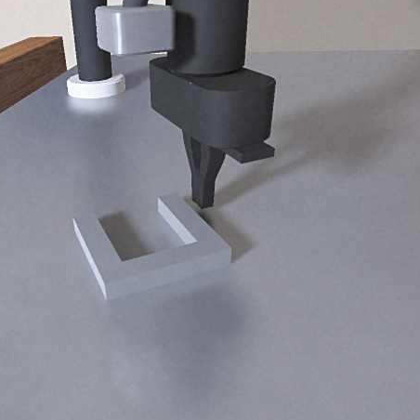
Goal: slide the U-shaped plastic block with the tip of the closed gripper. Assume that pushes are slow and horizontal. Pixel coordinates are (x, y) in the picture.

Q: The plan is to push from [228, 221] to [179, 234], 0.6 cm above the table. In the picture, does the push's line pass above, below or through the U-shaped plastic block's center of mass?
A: Through it

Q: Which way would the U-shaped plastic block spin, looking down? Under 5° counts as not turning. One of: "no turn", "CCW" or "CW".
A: no turn
